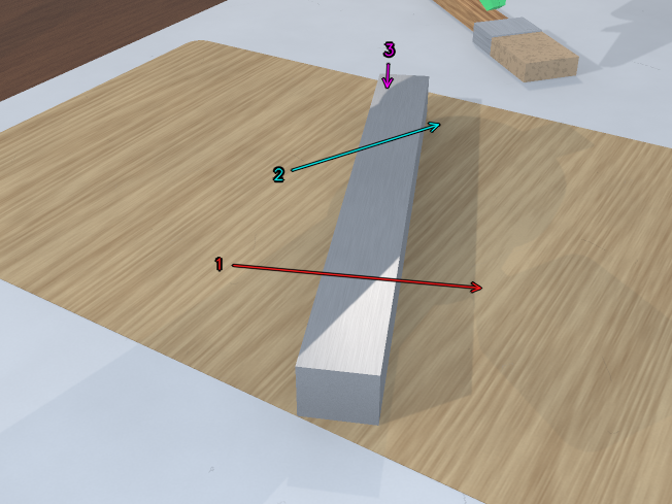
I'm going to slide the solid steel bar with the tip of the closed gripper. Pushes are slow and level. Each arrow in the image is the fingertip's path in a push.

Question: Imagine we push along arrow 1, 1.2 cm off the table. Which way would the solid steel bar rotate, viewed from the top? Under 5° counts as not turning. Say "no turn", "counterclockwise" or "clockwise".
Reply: counterclockwise
